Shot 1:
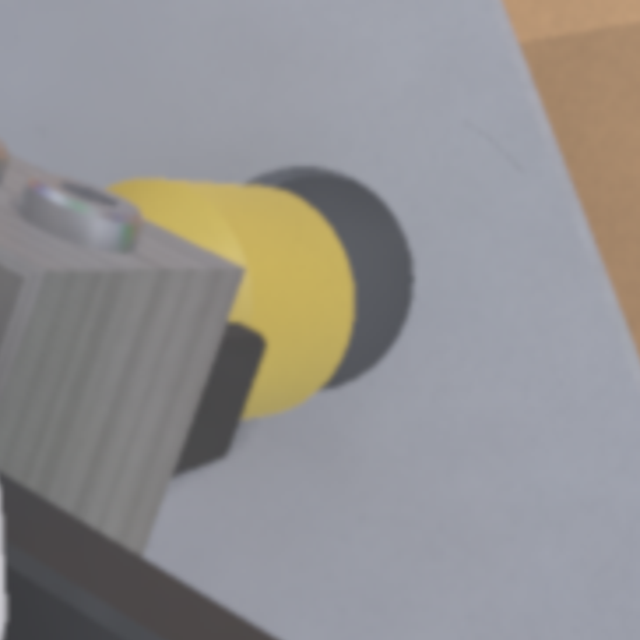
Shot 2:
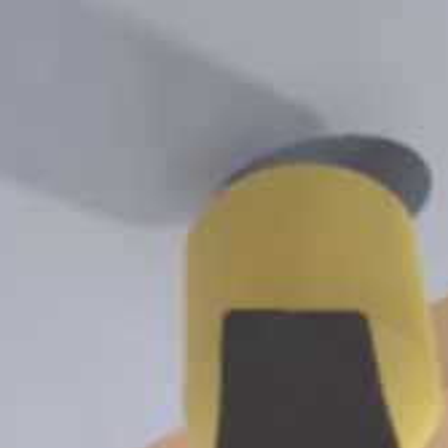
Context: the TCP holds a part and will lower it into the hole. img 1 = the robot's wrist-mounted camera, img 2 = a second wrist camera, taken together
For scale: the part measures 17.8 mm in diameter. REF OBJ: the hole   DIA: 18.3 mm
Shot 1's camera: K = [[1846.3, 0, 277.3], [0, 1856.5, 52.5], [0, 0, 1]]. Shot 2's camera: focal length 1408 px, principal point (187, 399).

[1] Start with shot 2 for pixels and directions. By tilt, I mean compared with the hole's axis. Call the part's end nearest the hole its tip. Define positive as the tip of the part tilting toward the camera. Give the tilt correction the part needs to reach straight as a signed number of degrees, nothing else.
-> 18
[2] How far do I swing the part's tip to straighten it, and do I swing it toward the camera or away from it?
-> 18°, toward the camera
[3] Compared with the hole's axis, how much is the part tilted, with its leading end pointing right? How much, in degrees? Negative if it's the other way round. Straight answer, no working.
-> +5
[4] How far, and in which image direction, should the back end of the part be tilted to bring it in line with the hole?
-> 5° to the right
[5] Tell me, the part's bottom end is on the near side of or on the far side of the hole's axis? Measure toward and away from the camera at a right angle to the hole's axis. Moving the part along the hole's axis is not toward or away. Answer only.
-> Near side
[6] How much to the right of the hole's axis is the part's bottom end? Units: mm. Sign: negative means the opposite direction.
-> -2.2
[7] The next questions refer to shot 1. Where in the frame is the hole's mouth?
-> (302, 278)
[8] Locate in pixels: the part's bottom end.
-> (255, 300)
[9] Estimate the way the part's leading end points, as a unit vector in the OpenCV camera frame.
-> [0.48, 0.10, 0.87]
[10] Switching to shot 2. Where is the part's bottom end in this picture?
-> (299, 253)
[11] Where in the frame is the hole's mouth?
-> (318, 205)
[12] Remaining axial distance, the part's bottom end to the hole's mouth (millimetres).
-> 5.4 mm
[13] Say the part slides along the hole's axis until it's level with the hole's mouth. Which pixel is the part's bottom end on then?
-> (287, 194)
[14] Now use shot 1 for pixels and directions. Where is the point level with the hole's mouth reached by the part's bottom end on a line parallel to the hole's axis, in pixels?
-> (267, 300)
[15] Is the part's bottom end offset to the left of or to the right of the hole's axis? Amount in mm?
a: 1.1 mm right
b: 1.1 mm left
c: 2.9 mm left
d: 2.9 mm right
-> c
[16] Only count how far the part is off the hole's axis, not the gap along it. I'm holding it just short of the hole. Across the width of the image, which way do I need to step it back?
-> To the right.
